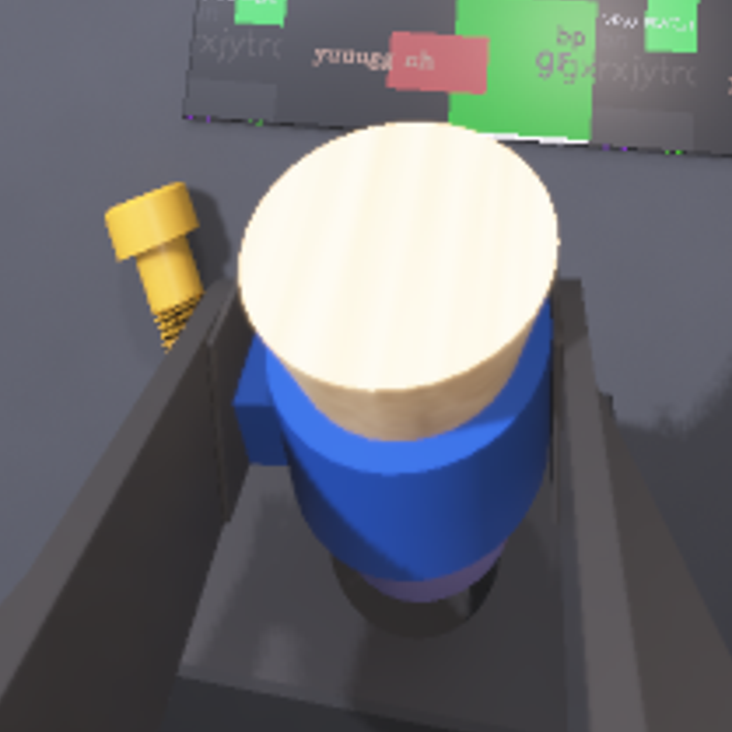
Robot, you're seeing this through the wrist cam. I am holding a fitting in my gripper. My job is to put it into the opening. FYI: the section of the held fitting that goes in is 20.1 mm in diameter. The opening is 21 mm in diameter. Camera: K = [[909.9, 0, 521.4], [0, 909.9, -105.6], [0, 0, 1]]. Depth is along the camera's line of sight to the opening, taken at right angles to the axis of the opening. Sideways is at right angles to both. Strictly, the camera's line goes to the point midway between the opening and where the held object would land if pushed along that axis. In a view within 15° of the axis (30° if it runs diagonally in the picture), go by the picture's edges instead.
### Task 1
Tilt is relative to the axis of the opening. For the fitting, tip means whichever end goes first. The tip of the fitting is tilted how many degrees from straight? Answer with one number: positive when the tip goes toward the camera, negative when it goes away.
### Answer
-8°

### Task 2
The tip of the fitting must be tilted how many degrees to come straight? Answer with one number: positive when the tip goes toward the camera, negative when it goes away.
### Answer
+8°

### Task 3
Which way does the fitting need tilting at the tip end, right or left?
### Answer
Left

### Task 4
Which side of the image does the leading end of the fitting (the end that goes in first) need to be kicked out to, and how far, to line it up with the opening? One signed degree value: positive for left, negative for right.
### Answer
15°

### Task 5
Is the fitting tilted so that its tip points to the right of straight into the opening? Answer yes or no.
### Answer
yes
